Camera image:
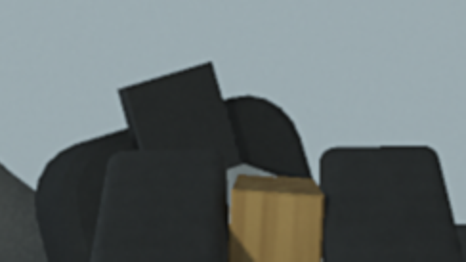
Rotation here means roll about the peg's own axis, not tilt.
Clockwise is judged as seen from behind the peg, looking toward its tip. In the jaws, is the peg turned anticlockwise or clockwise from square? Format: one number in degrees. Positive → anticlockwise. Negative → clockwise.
-4.9
